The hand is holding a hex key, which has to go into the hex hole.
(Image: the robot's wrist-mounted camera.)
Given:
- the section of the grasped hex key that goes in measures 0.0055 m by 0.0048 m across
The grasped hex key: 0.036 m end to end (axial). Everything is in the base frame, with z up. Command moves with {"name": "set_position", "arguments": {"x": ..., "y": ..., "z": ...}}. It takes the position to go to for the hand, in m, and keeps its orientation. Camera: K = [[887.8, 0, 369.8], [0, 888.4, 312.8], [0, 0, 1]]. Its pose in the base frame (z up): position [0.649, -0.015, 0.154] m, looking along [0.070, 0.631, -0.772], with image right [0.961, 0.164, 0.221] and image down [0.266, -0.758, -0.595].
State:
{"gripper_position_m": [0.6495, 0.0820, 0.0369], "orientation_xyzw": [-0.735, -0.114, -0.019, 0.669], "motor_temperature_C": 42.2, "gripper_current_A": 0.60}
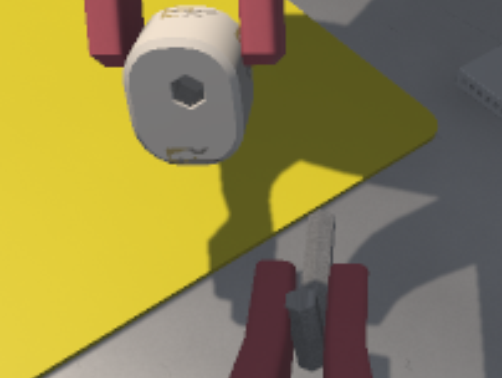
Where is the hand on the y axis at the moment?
0.0820

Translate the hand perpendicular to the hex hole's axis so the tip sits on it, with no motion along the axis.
{"name": "set_position", "arguments": {"x": 0.6214, "y": 0.0835, "z": 0.0563}}
